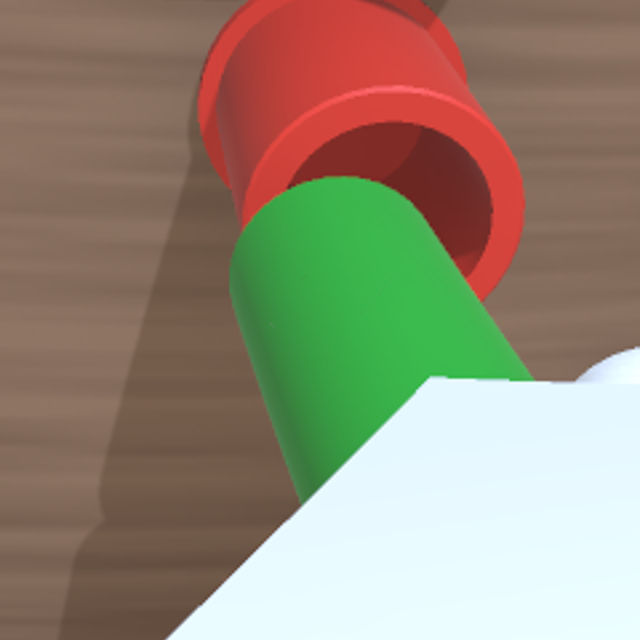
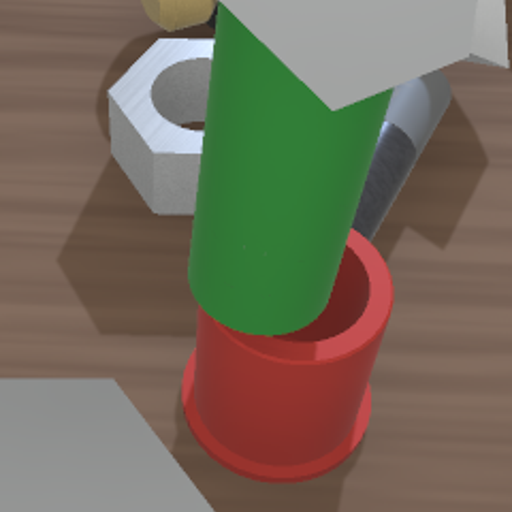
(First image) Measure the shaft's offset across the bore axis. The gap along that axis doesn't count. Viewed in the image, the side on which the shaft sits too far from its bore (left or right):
Left

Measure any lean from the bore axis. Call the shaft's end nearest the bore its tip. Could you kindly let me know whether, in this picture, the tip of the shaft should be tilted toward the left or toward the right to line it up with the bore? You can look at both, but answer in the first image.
The tip should be tilted toward the right.

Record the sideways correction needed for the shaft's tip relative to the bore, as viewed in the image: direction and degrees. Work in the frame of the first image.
Right, 3°

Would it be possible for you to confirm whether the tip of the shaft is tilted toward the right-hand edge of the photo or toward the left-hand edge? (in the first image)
It is tilted toward the left-hand edge.
